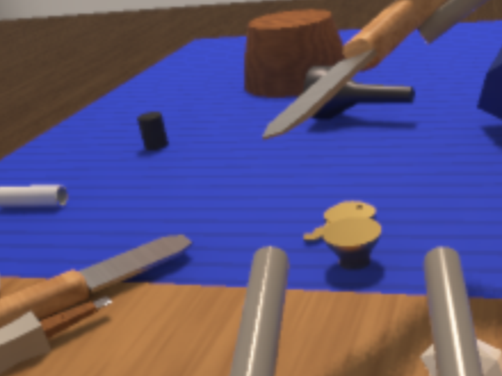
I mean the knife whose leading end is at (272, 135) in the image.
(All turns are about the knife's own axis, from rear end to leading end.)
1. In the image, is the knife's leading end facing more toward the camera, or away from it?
toward
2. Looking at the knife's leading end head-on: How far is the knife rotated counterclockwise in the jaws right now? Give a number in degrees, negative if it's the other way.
-8
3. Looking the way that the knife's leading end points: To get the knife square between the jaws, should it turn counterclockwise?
no
